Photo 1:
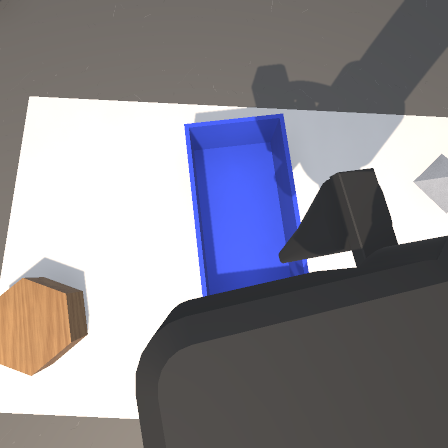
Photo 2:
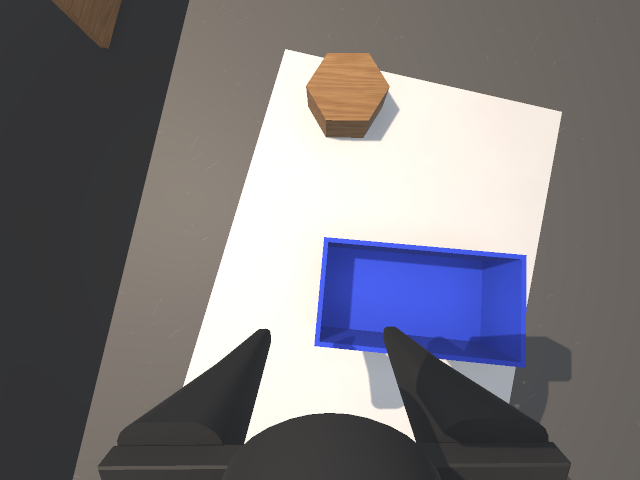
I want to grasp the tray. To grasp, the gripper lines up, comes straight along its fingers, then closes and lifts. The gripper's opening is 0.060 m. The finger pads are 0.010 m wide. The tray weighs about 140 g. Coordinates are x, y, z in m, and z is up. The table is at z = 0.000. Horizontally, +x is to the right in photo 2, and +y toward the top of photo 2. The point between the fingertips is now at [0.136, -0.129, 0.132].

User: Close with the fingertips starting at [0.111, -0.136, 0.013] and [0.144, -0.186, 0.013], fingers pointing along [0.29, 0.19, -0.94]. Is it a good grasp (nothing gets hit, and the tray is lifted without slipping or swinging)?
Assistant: No.
